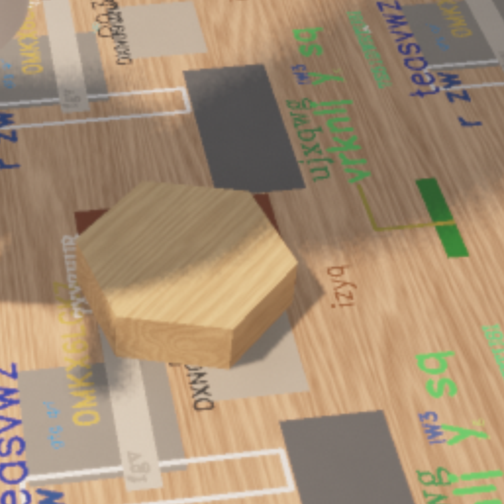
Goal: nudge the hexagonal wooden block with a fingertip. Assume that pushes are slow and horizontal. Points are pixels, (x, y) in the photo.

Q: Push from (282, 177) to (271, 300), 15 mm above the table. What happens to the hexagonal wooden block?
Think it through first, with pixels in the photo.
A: In the photo, it goes mostly down.
The center of mass is at (184, 271). Projected to the push's height, it's at (184, 262).
The push's line passes right of the center of mass.
Pushing down, right of the center of mass, turns it clockwise.
Answer: It slides, and turns clockwise by about 25° (seen from above).
